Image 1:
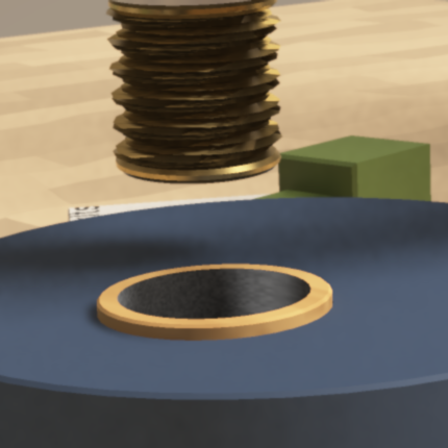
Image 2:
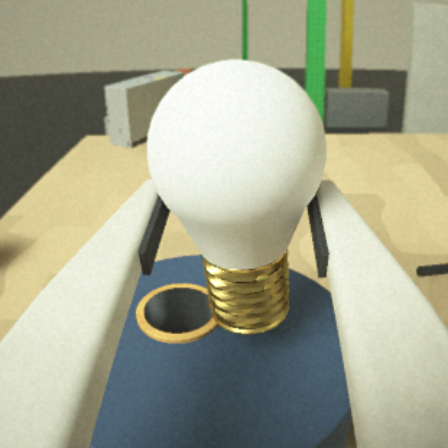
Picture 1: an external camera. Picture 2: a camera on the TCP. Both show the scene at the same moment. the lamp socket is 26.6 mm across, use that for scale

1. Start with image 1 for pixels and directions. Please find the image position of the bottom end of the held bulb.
(198, 165)
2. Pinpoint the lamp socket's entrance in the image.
(213, 292)
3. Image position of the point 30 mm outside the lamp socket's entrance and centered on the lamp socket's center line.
(202, 73)
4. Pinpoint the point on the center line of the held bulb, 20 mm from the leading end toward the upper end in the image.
(194, 33)
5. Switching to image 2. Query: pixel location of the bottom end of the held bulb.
(249, 309)
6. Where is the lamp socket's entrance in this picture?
(179, 309)
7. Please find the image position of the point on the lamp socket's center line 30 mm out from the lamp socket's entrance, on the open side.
(170, 242)
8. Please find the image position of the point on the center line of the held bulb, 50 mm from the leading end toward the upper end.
(238, 169)
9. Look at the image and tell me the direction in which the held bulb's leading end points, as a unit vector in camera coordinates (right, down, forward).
[0.05, 0.95, 0.30]
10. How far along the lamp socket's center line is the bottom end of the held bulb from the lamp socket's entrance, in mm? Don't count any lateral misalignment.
12.2 mm
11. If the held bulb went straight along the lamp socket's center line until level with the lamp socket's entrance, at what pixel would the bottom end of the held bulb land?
(250, 335)
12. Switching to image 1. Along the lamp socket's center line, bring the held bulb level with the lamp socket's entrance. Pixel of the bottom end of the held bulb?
(202, 243)
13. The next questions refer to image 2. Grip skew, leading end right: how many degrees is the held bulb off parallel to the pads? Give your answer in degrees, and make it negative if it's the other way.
3
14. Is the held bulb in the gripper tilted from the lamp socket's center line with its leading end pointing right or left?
Right
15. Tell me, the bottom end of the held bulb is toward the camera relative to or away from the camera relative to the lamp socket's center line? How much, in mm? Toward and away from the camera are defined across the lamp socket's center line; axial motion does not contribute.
Toward, 16.6 mm
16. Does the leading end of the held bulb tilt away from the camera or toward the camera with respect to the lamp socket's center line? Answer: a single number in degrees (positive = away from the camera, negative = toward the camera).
-1
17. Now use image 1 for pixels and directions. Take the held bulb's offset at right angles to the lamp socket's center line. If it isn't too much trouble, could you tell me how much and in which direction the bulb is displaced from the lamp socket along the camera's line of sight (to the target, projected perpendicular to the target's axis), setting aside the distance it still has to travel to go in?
29.5 mm away from the camera
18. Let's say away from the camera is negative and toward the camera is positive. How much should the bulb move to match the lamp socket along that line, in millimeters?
+29.5 mm
